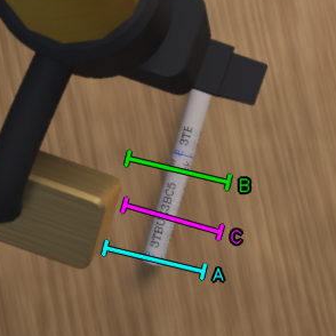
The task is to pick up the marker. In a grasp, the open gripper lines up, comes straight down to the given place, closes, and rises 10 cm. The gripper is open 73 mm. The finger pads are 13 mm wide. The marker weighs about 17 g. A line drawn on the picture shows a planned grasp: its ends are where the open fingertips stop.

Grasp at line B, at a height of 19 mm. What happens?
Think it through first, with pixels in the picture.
Open fingertips: (127, 158) and (228, 182)
Way in: clear.
Between the pads: nothing. They close 3 mm short of it.
Answer: The fingers miss it, and close on air.
